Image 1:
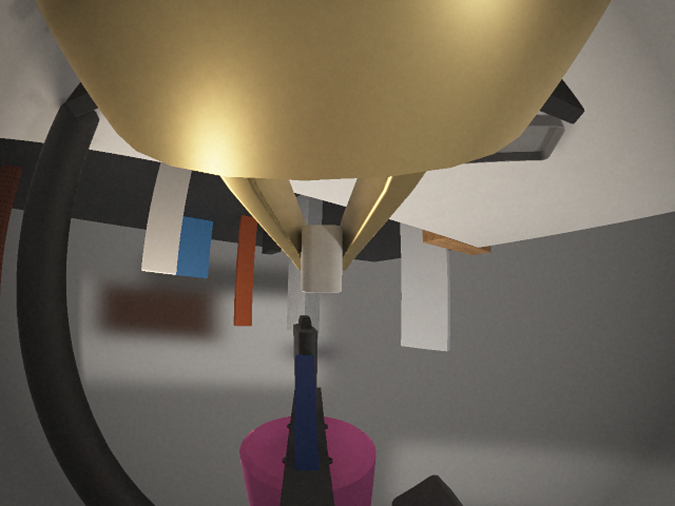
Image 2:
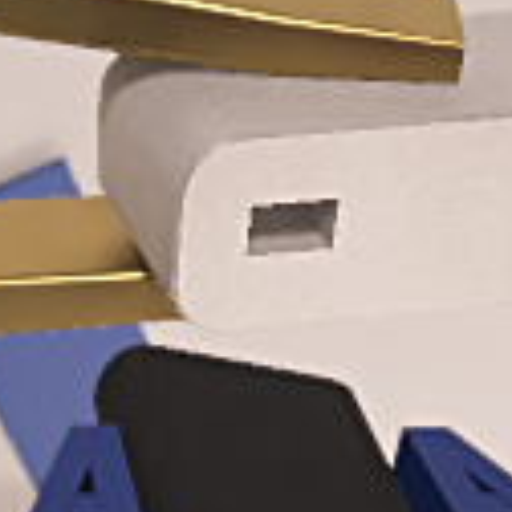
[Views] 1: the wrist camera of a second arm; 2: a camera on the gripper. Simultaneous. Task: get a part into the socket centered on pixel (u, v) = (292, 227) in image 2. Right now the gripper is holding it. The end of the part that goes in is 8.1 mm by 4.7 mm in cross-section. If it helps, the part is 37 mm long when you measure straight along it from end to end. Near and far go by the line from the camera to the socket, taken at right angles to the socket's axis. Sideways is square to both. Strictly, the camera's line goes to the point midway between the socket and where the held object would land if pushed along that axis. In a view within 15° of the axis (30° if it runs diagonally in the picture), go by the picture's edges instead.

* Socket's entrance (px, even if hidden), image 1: (322, 289)
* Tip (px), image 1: (304, 315)
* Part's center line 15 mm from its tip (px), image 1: (304, 346)
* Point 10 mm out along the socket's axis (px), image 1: (322, 308)
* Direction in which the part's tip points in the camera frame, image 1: [0.01, -0.99, 0.11]
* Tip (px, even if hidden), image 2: (214, 374)
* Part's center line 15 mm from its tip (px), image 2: (248, 465)
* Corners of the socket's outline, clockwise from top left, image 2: (251, 206), (339, 198), (332, 249), (245, 257)
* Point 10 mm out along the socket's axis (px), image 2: (332, 272)
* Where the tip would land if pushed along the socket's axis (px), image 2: (179, 318)
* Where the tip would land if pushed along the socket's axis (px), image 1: (304, 292)
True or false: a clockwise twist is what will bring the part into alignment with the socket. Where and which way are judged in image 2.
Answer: False
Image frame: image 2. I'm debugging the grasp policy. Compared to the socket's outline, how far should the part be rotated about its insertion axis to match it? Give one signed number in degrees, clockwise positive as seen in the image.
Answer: -14°
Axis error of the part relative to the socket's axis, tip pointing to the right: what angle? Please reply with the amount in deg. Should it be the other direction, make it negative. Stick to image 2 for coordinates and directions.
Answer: +5
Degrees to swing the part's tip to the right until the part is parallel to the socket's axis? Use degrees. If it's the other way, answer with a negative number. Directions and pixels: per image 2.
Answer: -5
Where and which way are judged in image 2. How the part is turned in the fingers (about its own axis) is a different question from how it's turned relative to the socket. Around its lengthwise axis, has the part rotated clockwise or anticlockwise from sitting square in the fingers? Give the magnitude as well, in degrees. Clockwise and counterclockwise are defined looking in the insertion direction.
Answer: Clockwise, 11 degrees
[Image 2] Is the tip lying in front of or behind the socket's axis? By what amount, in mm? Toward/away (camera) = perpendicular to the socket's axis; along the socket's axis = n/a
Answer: Behind, 0.5 mm
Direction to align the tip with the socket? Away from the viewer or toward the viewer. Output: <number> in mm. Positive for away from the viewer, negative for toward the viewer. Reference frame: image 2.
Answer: -0.5
